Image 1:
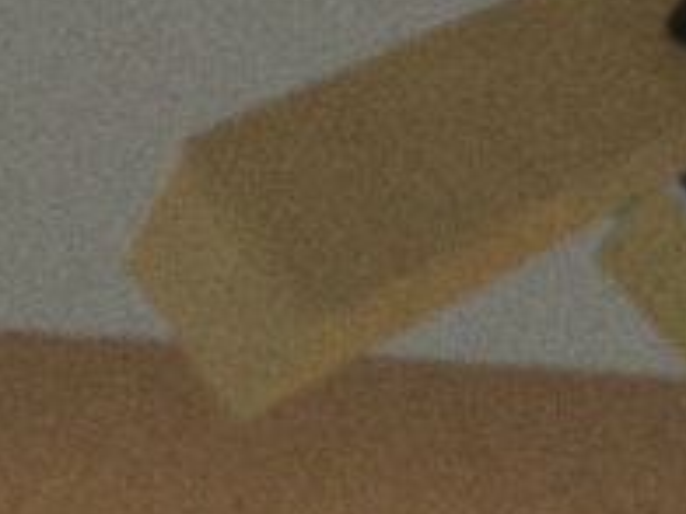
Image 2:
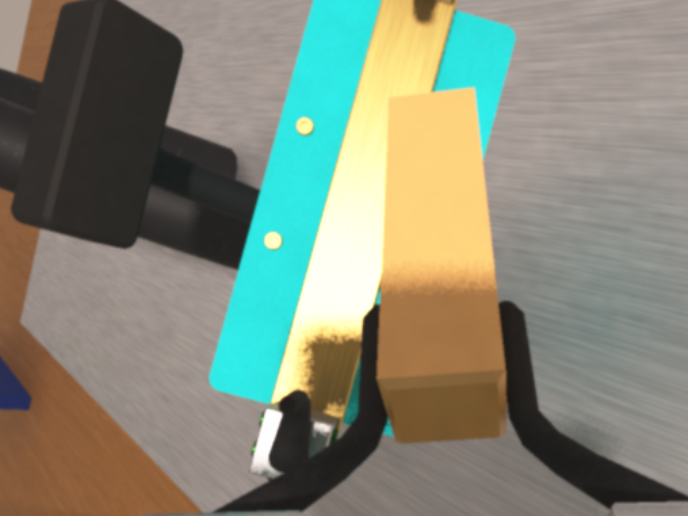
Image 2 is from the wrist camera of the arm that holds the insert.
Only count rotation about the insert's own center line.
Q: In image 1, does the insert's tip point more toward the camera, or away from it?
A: toward
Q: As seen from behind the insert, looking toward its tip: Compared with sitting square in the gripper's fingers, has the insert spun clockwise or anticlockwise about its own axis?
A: anticlockwise
